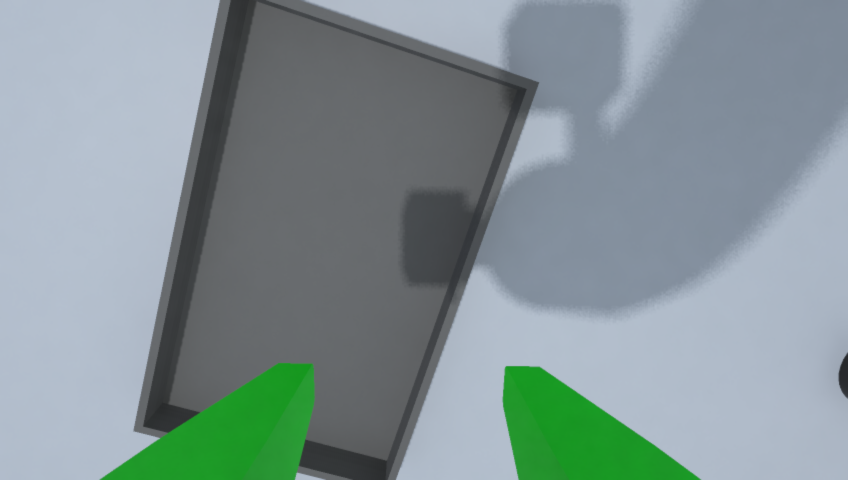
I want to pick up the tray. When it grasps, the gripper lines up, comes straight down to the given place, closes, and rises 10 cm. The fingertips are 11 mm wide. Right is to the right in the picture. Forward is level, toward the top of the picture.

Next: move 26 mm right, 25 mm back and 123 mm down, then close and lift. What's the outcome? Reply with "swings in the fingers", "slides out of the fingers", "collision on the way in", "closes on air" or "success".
success

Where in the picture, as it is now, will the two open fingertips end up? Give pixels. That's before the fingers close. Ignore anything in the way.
(416, 294) and (512, 296)

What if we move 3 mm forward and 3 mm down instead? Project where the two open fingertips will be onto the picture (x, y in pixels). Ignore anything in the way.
(315, 365) and (501, 367)

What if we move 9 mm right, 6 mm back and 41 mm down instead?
(365, 331) and (508, 333)

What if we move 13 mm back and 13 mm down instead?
(325, 400) and (494, 402)

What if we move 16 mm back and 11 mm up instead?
(308, 466) and (507, 468)

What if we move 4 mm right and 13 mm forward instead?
(327, 331) and (522, 334)

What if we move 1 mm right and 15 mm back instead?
(322, 435) and (506, 437)

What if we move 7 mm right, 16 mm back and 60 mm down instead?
(365, 333) and (492, 334)
